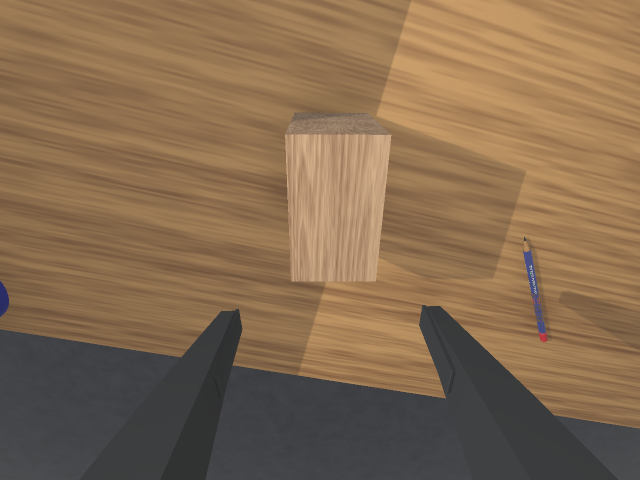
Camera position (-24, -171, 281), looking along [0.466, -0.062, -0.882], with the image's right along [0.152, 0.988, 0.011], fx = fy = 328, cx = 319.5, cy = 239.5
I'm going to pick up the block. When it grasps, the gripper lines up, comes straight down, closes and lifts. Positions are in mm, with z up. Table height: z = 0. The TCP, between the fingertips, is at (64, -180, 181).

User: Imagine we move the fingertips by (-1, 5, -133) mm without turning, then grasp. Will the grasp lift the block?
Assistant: Yes.

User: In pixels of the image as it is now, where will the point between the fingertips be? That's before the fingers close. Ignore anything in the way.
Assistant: (330, 195)

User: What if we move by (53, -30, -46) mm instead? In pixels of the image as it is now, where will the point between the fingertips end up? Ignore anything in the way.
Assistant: (290, 338)

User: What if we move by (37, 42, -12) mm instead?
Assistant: (428, 348)

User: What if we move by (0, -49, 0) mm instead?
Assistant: (210, 332)

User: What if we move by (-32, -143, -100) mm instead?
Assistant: (99, 202)
